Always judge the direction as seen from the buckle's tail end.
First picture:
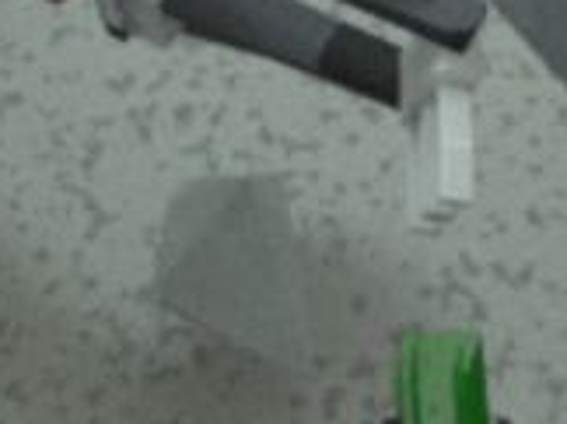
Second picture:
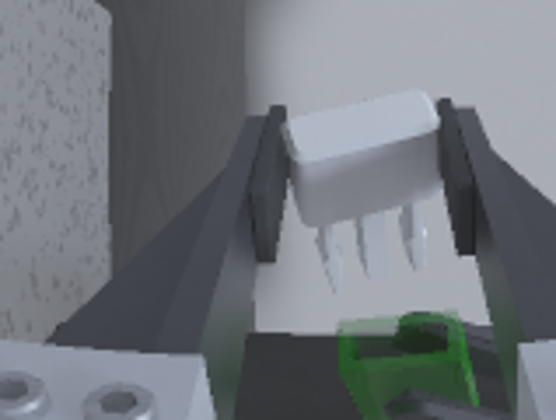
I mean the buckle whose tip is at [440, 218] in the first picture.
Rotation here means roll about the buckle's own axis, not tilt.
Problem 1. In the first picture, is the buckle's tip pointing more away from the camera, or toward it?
toward
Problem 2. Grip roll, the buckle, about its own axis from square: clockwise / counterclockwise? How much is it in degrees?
counterclockwise, 14.9°
